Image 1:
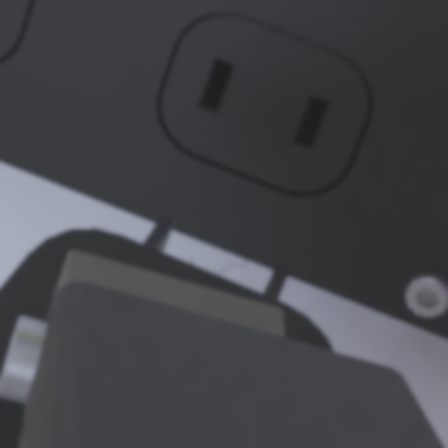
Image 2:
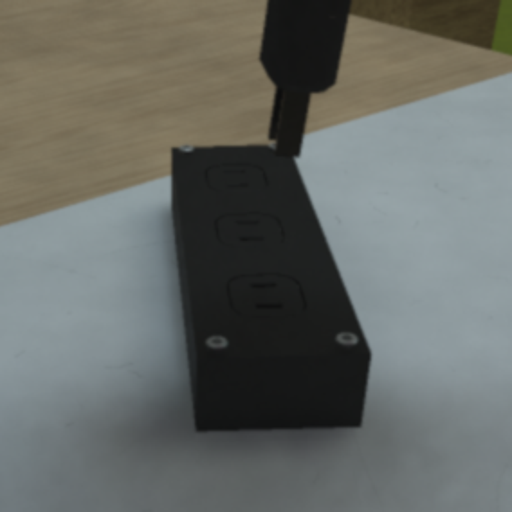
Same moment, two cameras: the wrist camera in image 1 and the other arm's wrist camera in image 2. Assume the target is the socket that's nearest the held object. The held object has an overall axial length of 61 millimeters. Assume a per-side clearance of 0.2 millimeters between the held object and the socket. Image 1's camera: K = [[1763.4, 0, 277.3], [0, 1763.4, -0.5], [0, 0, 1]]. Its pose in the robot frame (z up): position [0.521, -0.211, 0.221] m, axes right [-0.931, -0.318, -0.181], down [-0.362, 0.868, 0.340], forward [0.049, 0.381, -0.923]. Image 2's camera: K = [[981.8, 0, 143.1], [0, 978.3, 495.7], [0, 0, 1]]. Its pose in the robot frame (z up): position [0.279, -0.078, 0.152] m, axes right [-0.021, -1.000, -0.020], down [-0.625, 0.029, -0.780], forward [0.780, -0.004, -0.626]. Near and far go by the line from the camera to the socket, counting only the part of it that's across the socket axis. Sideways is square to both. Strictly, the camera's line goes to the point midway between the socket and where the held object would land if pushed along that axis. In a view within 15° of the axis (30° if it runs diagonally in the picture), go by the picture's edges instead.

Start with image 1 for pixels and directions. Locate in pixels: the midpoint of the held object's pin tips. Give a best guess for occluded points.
[217, 266]
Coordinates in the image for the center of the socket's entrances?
[263, 105]
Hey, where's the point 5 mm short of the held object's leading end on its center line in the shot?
[206, 285]
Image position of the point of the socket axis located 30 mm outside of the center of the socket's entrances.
[211, 214]
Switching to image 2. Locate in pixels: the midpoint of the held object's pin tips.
[283, 148]
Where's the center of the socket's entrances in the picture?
[265, 295]
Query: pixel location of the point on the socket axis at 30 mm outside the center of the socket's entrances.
[272, 191]
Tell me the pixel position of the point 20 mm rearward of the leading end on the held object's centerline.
[297, 64]
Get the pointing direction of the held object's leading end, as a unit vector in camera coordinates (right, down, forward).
[-0.08, 0.80, 0.60]
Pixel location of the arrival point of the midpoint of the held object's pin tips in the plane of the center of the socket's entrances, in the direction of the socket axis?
[272, 299]
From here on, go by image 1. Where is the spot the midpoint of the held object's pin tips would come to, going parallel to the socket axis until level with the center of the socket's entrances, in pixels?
[289, 103]
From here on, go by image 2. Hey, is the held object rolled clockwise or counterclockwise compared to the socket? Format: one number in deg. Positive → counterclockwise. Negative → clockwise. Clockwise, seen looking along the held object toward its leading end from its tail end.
0
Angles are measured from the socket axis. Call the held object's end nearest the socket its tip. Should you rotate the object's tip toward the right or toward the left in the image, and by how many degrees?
Toward the right, 6°
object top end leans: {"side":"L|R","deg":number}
{"side":"R","deg":6}
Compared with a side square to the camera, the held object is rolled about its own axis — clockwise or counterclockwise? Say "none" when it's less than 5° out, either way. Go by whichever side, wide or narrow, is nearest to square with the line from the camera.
Counterclockwise
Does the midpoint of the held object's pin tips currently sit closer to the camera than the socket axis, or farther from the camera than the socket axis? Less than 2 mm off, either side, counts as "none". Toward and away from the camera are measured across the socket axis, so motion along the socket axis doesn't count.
Closer
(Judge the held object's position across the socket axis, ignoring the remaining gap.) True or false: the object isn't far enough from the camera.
True
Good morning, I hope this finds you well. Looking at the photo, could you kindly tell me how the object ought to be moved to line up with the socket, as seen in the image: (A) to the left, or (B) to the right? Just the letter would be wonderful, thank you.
A
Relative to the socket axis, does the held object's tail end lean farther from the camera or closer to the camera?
Farther
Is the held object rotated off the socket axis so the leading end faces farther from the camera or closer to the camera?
Closer
